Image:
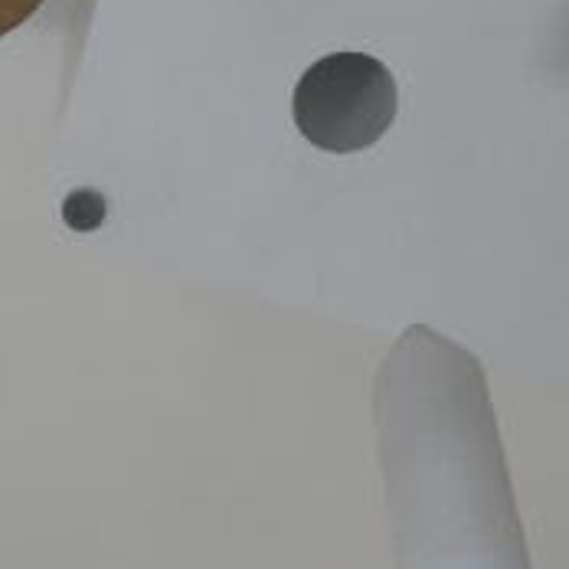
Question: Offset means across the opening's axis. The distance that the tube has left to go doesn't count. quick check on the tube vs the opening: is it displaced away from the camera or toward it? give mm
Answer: away from the camera, 10 mm
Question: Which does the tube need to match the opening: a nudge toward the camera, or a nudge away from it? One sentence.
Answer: It needs a nudge toward the camera.
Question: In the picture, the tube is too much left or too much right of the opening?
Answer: Too much right
